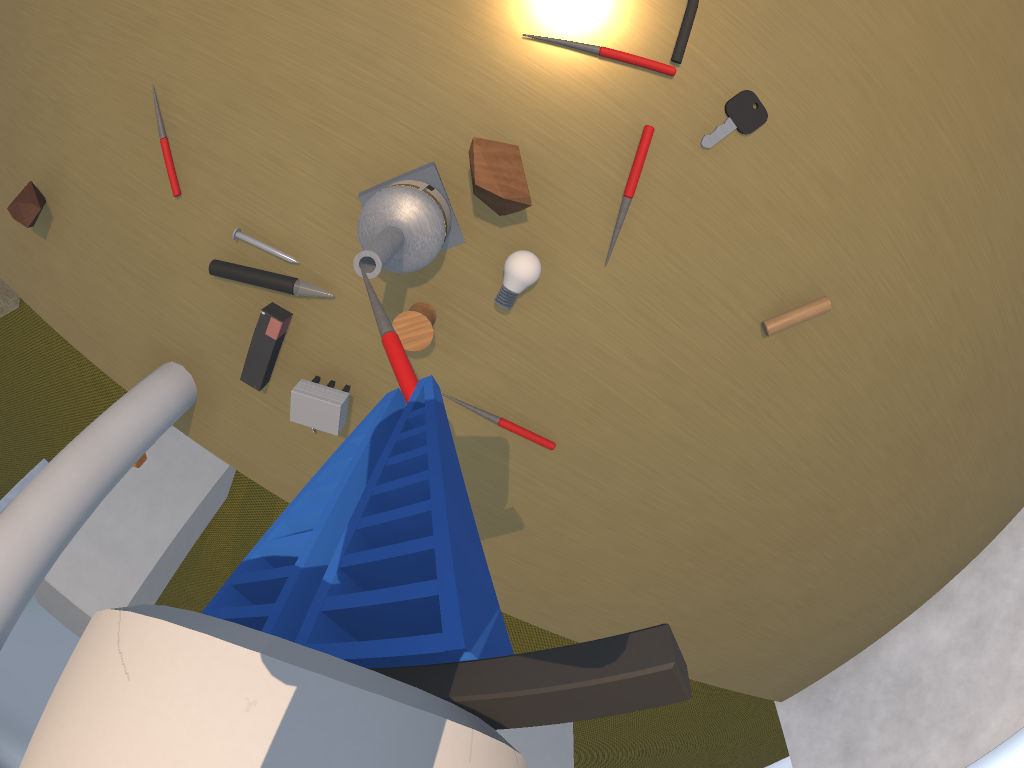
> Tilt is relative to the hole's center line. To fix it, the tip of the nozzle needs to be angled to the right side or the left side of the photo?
It needs to be angled to the right side.
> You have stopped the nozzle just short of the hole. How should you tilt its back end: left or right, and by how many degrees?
Left, 26.9°
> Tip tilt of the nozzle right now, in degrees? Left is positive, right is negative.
+26.9°
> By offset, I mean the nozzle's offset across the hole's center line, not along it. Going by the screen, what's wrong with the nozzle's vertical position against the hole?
It's high
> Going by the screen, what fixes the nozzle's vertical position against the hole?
Bring it lower
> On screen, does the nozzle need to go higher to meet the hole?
No
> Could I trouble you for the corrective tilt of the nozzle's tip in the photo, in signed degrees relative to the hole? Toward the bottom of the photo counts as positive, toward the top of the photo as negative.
+17.5°
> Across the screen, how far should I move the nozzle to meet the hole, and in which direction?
2 mm to the left
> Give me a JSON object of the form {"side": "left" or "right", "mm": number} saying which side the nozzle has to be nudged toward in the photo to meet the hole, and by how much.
{"side": "left", "mm": 2}
